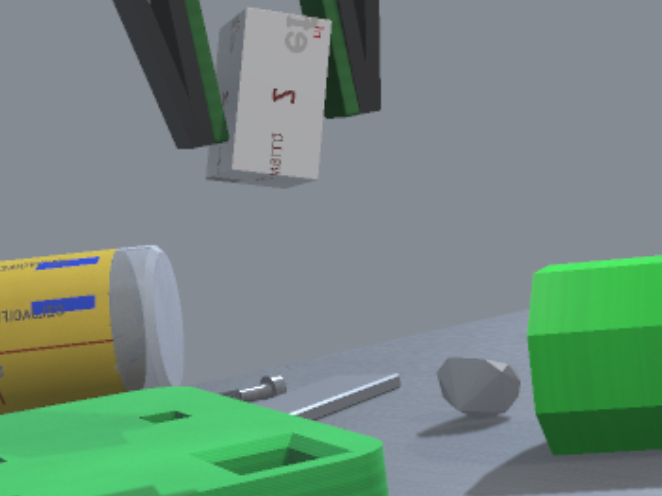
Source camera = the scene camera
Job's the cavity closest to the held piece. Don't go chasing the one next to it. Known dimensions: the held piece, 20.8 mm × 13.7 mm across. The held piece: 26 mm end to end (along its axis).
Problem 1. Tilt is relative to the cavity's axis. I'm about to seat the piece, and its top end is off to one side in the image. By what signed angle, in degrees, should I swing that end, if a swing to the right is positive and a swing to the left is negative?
-11.9°

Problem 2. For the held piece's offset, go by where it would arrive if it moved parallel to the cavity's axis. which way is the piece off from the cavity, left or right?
right

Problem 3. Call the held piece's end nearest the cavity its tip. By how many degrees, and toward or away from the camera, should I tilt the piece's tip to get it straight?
6.2 degrees, away from the camera.

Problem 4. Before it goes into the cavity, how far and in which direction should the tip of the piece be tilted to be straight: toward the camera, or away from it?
6.2° away from the camera
